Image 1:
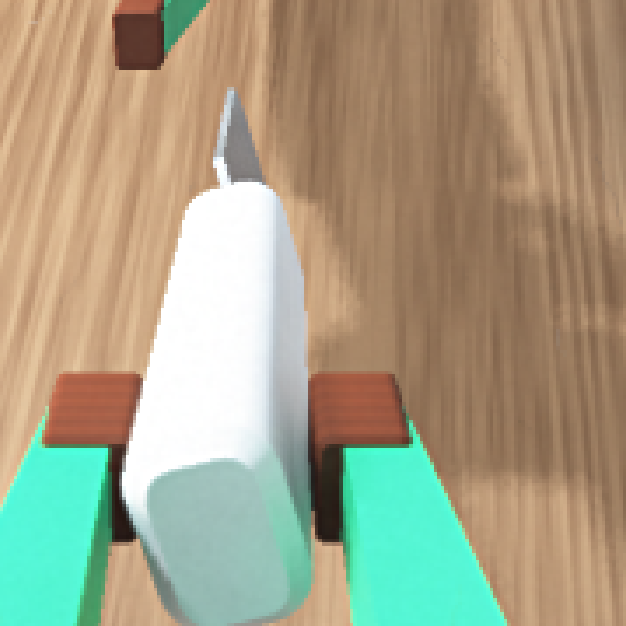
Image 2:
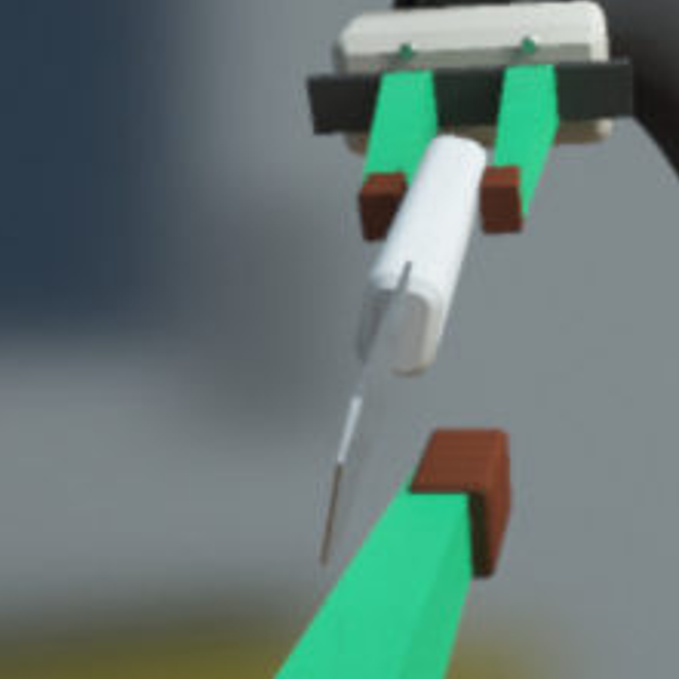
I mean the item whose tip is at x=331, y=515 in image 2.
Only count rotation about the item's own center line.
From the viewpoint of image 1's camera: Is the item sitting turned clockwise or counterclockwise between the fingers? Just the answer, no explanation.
Counterclockwise

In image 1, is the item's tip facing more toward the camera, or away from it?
Away

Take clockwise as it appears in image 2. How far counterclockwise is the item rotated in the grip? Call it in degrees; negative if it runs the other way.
-16

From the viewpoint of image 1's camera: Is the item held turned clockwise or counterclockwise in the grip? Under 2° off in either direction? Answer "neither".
Counterclockwise

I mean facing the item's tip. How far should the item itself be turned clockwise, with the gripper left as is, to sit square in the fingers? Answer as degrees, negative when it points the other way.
-16
